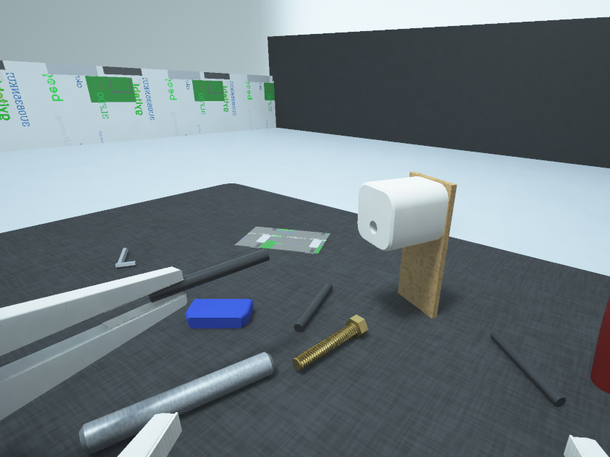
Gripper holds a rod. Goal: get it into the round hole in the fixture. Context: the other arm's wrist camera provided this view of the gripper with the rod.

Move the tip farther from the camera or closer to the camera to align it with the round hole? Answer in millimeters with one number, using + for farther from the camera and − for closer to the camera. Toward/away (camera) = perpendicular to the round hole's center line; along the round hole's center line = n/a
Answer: -1

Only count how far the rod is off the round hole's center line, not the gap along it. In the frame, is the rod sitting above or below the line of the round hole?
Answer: Below

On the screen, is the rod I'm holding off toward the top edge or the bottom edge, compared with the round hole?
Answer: bottom

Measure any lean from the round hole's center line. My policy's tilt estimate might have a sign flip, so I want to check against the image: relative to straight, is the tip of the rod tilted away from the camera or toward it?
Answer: The tip is tilted away from the camera.

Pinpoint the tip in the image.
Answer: (266, 254)

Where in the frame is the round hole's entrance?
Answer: (373, 227)

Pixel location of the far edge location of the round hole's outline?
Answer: (369, 228)

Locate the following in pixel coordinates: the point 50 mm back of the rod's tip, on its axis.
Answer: (167, 289)

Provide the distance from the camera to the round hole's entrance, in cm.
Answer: 22.5 cm

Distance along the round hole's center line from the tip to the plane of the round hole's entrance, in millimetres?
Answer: 68 mm

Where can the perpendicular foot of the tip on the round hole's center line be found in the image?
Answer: (265, 247)

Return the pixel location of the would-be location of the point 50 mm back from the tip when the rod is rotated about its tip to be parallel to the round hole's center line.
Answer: (162, 275)

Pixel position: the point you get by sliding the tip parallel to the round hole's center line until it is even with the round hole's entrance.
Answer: (373, 233)
